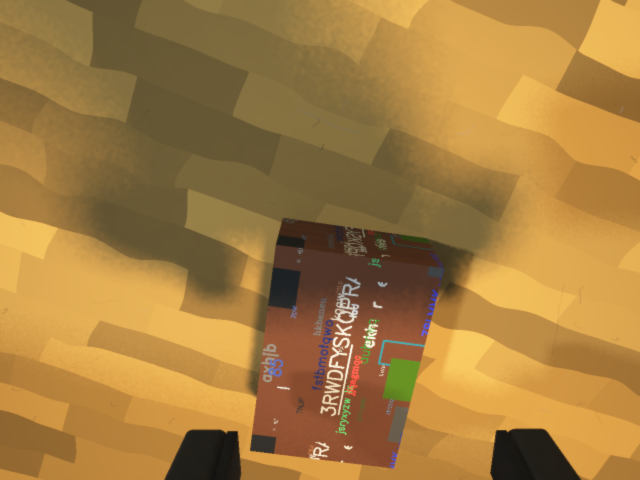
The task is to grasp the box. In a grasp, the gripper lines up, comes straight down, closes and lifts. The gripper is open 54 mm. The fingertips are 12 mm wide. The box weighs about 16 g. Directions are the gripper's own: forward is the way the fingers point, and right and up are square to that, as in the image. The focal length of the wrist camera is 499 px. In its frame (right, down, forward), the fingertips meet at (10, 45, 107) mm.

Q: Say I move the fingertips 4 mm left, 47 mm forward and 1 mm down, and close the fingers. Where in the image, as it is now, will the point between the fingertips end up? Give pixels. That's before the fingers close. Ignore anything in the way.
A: (340, 340)

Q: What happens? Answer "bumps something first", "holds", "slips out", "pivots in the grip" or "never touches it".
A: holds
